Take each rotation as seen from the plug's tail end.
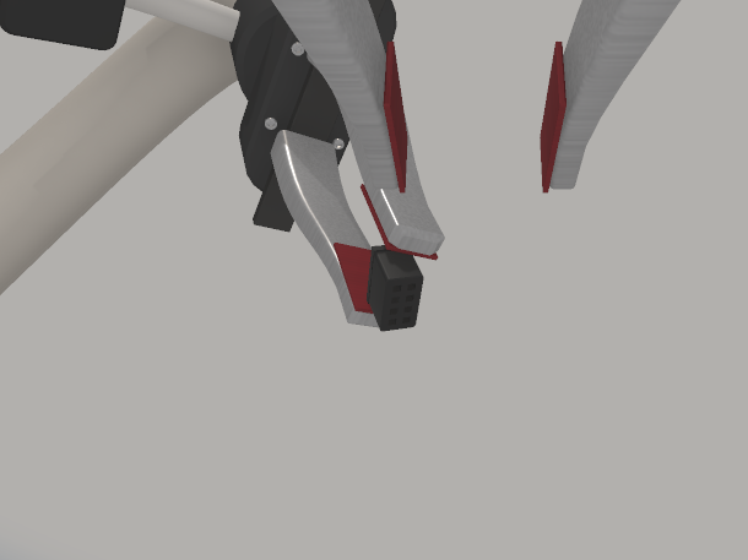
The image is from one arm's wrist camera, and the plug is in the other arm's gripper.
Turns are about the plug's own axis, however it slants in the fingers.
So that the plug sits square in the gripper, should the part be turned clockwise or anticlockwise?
anticlockwise
